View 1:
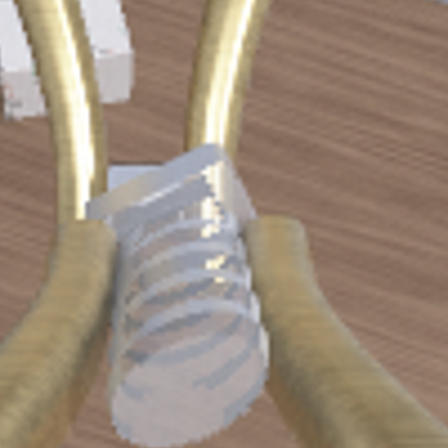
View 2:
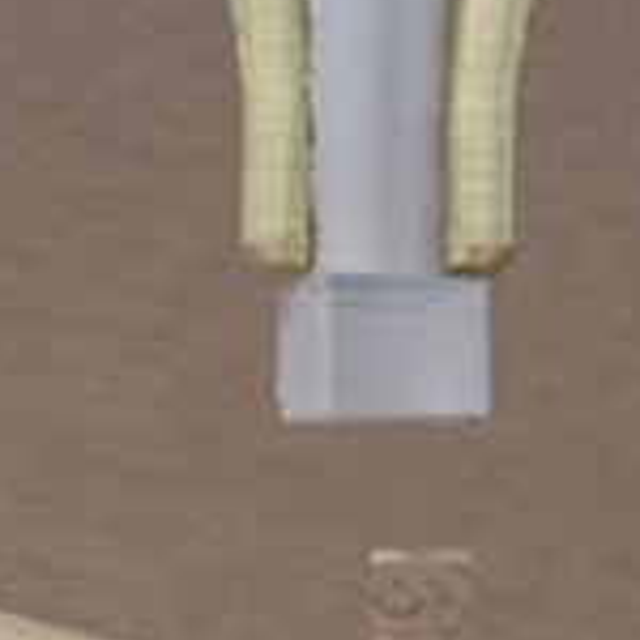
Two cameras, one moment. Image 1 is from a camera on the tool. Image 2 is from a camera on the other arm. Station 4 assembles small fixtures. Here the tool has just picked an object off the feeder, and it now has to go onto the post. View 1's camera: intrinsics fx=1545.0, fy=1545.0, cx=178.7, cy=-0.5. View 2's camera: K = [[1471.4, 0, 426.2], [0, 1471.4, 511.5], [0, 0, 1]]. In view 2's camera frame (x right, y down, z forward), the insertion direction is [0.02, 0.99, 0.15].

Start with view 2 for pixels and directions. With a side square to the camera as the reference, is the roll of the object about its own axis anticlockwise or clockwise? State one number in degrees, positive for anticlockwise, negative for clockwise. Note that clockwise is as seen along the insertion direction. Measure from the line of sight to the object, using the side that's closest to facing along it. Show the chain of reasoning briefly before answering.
Across its leading end, its midline runs from [300, 419] to [464, 420]
Square to the camera, that would run from [295, 421] to [473, 418]
So it's rolled about 23° anticlockwise
Final answer: 23
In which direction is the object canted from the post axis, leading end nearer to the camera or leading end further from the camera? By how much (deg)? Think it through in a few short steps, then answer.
If it were straight, the object would be seen about 85° from end-on
It's seen about 93° from end-on
Its back end leans 93 - 85 = 8° further from the camera, so its leading end points nearer to the camera
Final answer: nearer, 8 deg
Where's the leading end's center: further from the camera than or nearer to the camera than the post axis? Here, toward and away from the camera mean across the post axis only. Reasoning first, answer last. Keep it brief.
Leading end at [384, 419], post at [421, 556]
Gap along the axis ≈ 16.6 mm
Pushed straight on, it lands at [387, 569]
Its miss has a component of 12.2 px nearer to the camera
Scale that way ≈ 1.61 px/mm
Offset = 12.2 / 1.61 = 7.6 mm
Final answer: nearer
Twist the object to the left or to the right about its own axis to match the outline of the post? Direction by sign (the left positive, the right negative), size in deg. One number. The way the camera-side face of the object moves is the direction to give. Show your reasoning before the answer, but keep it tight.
Across its leading end, its midline runs from [300, 419] to [464, 420]
Matched to the post, that would run from [295, 421] to [473, 418]
So it's rolled about 25° to the right
Final answer: 25
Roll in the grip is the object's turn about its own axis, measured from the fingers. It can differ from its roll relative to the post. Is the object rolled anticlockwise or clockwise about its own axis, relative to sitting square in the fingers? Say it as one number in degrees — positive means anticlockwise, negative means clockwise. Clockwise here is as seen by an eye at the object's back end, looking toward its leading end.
25
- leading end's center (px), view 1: [174, 220]
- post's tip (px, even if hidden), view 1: [146, 264]
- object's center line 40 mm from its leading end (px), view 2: [378, 53]
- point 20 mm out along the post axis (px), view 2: [418, 384]
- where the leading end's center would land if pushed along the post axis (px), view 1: [172, 208]
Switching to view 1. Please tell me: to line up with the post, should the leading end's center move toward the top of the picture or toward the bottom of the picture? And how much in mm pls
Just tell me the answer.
down, 7.7 mm
